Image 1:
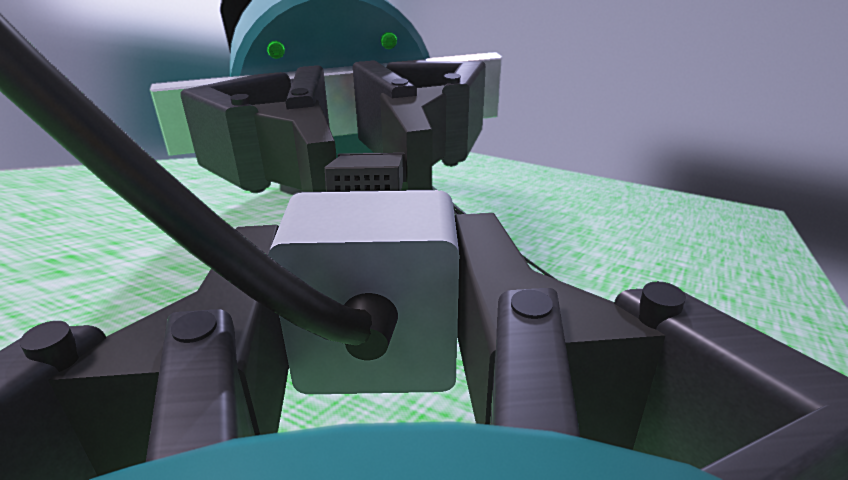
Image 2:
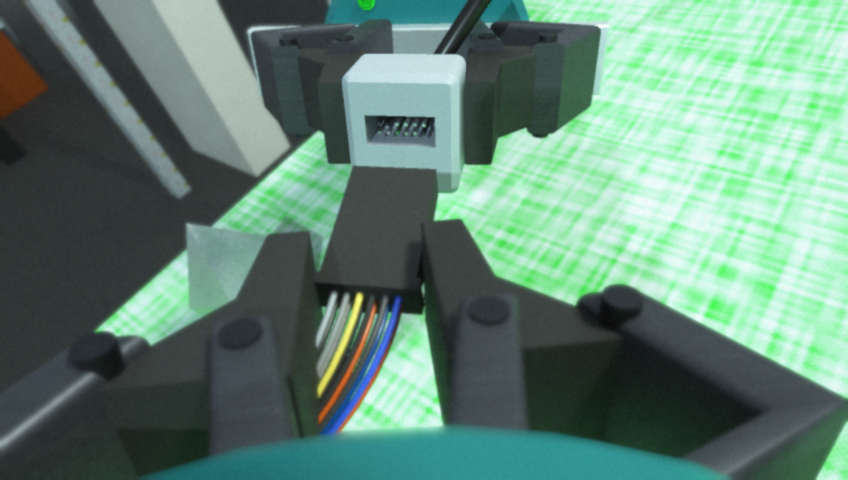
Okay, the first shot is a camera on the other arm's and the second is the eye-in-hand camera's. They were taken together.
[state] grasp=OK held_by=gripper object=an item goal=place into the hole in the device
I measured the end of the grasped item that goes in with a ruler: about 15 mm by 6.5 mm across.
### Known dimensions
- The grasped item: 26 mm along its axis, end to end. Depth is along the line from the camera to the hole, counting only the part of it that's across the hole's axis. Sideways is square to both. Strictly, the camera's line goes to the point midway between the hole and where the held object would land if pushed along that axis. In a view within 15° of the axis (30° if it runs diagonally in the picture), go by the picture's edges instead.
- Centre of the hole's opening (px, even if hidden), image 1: (376, 253)
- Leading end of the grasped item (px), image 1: (362, 182)
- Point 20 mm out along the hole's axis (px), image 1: (382, 197)
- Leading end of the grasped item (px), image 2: (396, 179)
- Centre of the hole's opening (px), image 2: (400, 131)
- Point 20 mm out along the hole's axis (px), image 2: (379, 172)
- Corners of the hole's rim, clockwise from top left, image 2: (364, 115), (435, 116), (435, 147), (367, 145)
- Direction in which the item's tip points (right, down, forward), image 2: [0.14, -0.77, 0.62]
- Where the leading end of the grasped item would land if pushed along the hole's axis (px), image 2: (418, 127)
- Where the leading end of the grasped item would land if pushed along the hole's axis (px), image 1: (350, 249)
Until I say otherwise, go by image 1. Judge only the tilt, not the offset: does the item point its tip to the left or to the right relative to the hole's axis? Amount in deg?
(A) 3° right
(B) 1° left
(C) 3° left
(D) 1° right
C
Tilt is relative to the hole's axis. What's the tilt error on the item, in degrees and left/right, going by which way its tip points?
3° left
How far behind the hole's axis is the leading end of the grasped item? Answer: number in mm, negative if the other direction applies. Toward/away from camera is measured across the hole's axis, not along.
-0.2
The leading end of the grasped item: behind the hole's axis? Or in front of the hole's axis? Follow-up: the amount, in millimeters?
0.2 mm in front
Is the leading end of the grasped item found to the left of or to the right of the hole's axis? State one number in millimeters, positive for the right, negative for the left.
-4.3
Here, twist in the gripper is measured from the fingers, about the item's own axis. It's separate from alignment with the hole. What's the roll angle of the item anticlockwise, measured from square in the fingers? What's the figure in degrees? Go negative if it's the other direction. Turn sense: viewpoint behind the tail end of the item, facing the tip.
5
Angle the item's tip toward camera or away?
away
